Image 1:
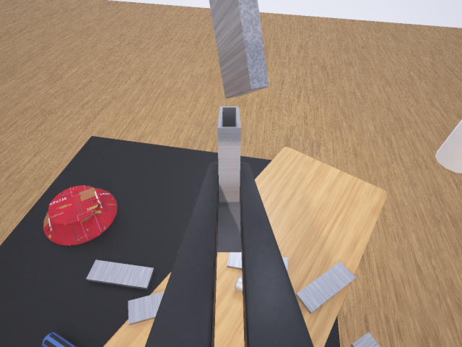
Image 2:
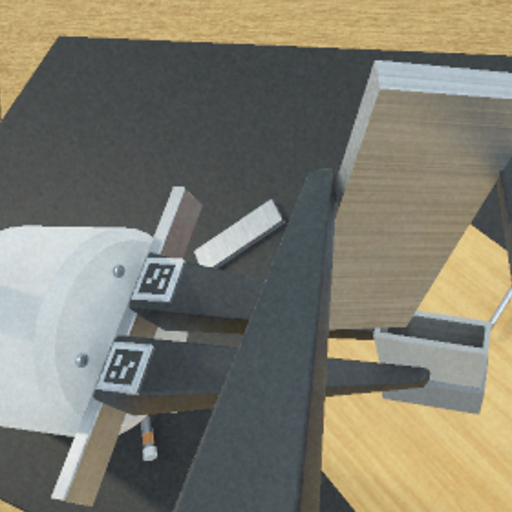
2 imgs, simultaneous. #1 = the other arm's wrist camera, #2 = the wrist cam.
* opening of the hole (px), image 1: [229, 116]
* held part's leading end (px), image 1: [244, 93]
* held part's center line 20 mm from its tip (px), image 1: [235, 36]
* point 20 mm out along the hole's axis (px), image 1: [229, 70]
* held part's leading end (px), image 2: [351, 318]
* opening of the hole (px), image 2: [432, 329]
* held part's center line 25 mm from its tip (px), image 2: [372, 272]
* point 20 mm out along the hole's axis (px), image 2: [432, 304]
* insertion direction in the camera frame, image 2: [0.02, 0.49, 0.87]
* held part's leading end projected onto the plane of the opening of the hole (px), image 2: [357, 336]
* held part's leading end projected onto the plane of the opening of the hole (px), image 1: [243, 132]
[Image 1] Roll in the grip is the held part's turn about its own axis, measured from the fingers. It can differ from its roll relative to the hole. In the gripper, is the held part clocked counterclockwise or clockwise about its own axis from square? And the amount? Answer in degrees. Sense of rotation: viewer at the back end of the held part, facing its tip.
7.6° counterclockwise
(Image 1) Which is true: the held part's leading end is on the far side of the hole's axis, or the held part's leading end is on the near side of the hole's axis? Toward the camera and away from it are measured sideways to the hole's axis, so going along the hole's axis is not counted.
near side
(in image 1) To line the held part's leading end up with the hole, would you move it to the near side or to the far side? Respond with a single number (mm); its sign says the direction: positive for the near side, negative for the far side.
-21
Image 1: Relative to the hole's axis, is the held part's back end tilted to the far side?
yes
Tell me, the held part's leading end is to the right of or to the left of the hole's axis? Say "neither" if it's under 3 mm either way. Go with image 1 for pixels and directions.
right
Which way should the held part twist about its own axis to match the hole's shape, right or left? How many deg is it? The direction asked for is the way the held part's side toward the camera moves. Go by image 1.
18.6° left
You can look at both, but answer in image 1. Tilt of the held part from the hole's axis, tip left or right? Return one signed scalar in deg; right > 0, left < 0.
10.0
